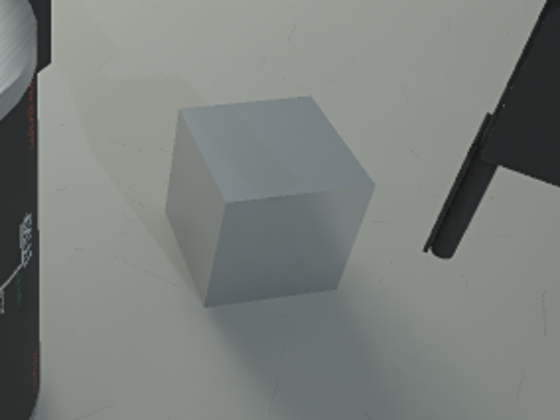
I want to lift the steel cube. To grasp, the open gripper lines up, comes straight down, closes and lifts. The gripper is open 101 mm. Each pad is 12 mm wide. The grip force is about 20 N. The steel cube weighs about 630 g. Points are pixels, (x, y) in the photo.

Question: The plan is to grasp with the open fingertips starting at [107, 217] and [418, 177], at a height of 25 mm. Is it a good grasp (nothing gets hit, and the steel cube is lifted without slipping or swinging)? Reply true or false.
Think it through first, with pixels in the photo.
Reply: Way in: clear.
The fingers overlap it by 18 mm from their tips.
Width at the pads: 43 mm
Once gripped, the pads press on it head-on.
Weight: about 630 g
Center of mass: [258, 199], 3 mm horizontally from the middle of where it's gripped
The pads can hold that.
Answer: true
